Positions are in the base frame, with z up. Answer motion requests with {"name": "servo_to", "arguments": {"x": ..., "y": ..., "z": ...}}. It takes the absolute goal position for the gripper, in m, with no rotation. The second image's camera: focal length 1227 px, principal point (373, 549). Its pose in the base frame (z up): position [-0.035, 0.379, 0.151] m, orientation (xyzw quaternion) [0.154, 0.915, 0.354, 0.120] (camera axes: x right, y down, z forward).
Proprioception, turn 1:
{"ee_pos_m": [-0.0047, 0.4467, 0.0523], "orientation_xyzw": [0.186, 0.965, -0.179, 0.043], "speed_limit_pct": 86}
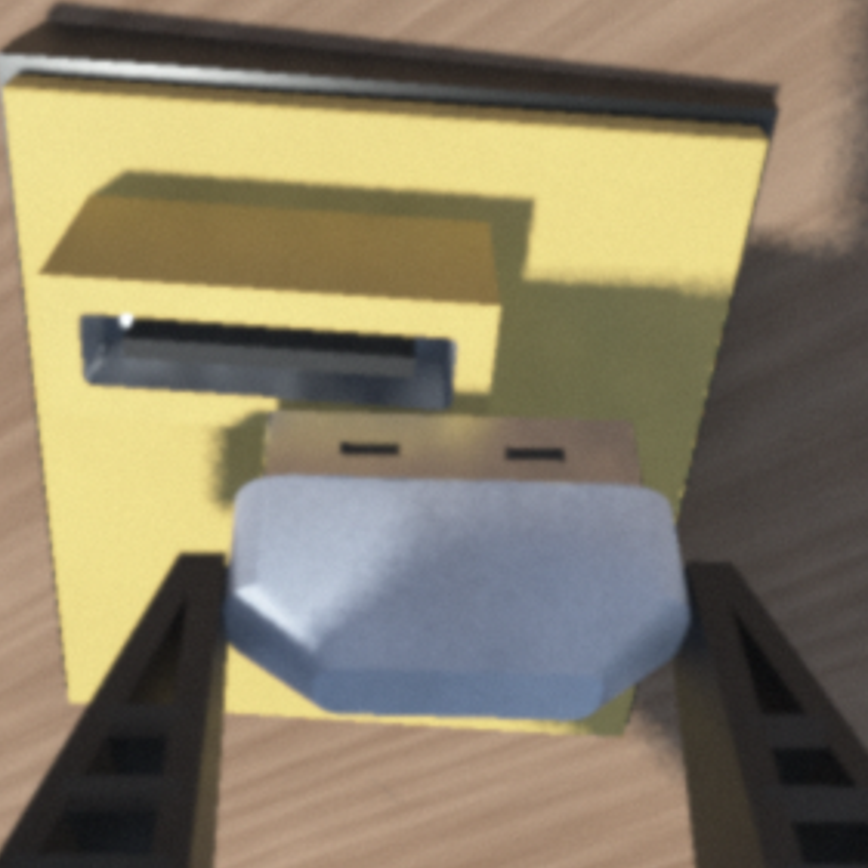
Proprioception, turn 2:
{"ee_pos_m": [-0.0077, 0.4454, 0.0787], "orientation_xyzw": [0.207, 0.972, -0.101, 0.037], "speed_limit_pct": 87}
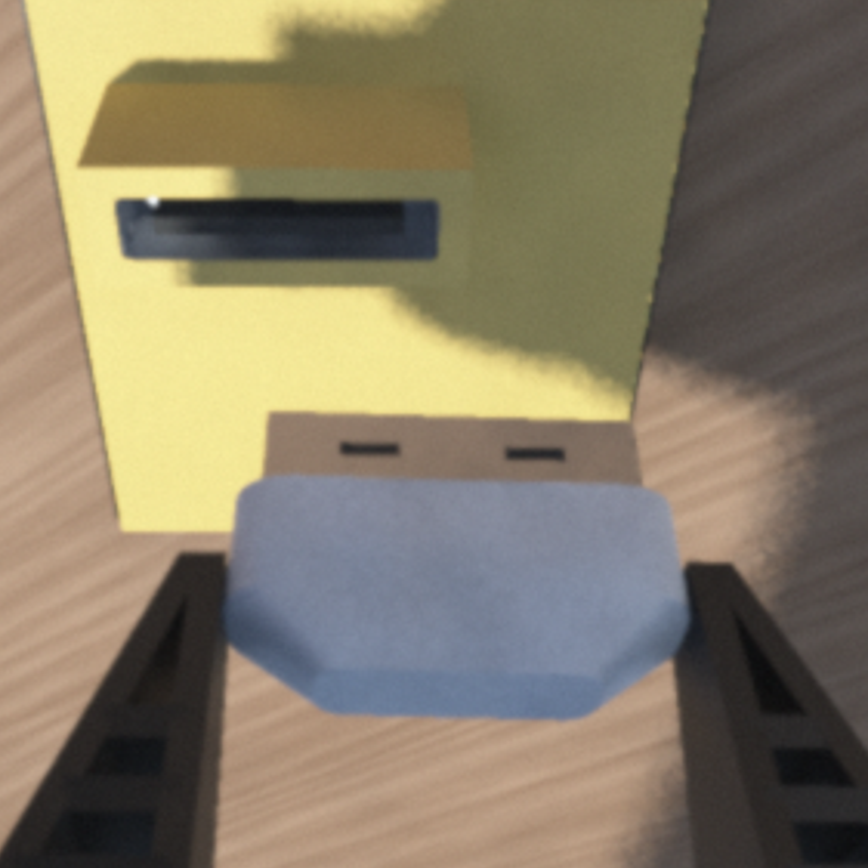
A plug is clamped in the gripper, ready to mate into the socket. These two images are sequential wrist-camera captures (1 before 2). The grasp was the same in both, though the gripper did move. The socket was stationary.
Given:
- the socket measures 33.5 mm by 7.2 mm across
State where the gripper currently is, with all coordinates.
[-0.0077, 0.4454, 0.0787]
